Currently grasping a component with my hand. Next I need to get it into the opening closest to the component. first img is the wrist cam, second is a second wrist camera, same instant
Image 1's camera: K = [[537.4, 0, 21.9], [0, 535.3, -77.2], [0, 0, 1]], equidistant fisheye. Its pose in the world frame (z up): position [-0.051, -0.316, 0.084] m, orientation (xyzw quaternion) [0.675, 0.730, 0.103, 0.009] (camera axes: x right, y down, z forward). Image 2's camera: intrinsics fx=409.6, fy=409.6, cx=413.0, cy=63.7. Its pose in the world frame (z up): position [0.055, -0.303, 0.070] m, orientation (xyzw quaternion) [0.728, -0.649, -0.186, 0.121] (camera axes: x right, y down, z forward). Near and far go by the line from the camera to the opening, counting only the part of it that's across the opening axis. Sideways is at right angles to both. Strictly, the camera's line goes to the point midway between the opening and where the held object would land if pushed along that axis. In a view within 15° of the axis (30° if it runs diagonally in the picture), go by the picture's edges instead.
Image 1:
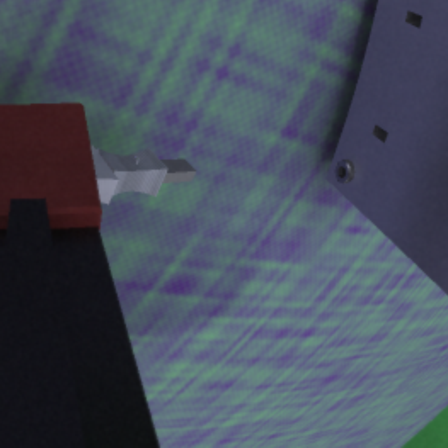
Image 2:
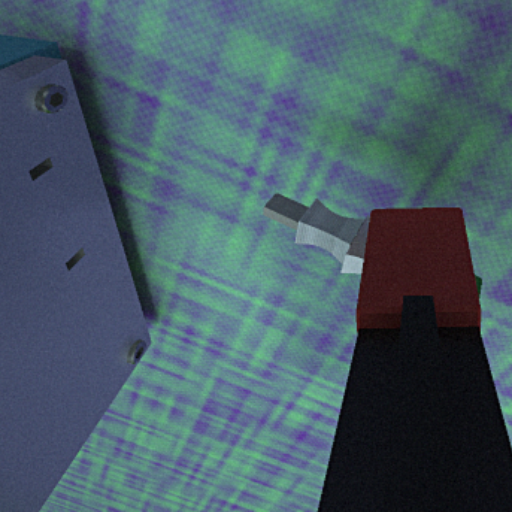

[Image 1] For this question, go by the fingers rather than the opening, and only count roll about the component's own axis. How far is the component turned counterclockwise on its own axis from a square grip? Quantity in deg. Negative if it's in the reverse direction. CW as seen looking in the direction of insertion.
+4.7
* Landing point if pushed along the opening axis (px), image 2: (36, 166)
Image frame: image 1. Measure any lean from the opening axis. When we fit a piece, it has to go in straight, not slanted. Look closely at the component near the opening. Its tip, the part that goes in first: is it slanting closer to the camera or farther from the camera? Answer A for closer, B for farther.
B
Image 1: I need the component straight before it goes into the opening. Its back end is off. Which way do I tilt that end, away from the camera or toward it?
Away from the camera.
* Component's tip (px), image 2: (269, 203)
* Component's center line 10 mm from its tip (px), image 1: (138, 172)
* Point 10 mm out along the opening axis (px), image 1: (345, 140)
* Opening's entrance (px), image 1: (380, 133)
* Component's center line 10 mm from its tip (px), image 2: (319, 226)
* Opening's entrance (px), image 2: (41, 168)
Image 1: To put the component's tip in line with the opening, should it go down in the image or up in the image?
Up
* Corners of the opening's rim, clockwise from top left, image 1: (375, 124), (388, 133), (384, 143), (372, 134)
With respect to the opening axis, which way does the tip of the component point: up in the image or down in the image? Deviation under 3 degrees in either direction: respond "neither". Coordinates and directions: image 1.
neither
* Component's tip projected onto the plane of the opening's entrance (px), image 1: (380, 139)
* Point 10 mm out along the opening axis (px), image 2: (91, 176)
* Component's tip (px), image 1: (188, 169)
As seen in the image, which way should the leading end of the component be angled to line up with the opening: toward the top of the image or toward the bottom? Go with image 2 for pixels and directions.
bottom
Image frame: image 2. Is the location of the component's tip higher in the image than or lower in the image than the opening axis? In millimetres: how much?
0.2 mm higher
